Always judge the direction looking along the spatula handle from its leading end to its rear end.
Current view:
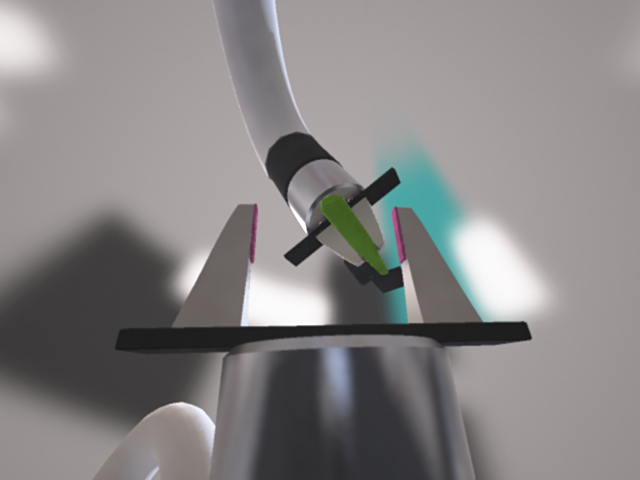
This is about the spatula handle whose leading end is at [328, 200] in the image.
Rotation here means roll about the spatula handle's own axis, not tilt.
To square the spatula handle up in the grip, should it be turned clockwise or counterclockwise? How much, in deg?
20° counterclockwise
